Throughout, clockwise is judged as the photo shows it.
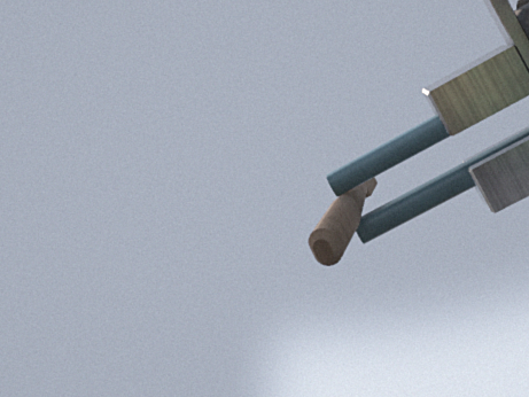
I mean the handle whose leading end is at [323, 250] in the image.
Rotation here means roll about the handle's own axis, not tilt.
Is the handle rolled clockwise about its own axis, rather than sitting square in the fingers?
yes

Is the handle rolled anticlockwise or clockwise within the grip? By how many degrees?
4 deg clockwise
